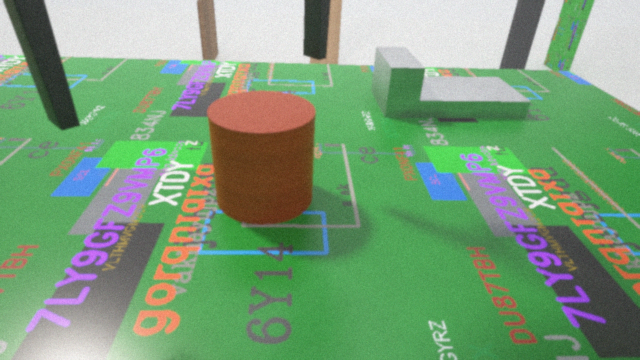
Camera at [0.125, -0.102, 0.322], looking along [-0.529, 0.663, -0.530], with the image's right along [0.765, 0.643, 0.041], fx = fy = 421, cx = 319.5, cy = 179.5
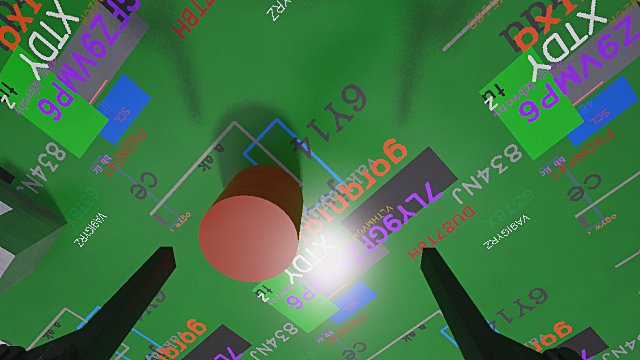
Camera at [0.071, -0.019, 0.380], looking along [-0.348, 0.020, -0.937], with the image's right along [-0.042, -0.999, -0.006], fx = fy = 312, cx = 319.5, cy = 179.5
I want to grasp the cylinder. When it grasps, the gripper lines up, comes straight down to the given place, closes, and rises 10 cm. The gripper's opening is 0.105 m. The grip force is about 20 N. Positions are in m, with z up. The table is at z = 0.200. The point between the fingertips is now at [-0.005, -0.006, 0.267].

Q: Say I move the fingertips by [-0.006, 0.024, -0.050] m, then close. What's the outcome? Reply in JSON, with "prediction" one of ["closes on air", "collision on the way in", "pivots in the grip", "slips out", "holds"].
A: {"prediction": "holds"}

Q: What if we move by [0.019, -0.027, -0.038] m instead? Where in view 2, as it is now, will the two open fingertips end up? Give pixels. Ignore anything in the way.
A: [250, 181] and [453, 182]

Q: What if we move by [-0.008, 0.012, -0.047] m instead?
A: [192, 222] and [374, 223]

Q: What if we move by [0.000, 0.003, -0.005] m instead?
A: [172, 250] and [410, 251]
